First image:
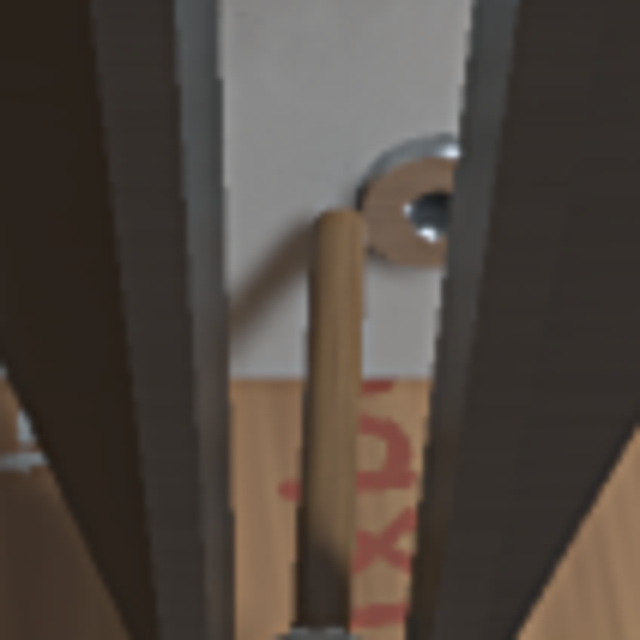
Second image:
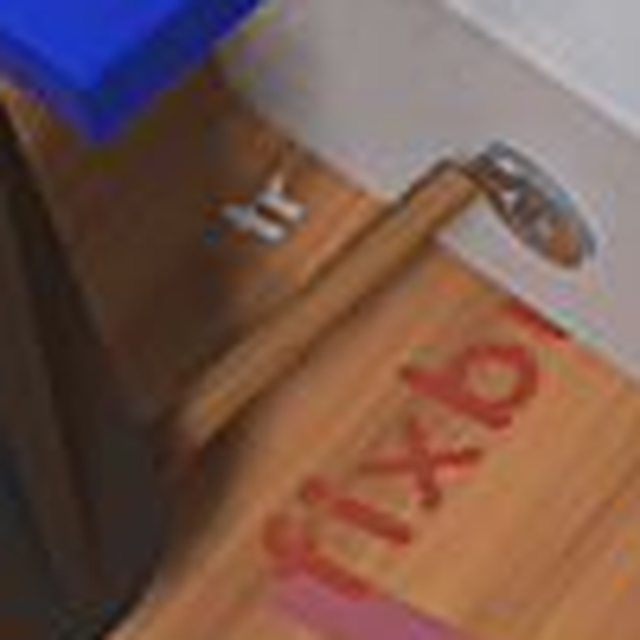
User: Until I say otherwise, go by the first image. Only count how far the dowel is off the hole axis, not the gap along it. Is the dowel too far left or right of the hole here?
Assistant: left
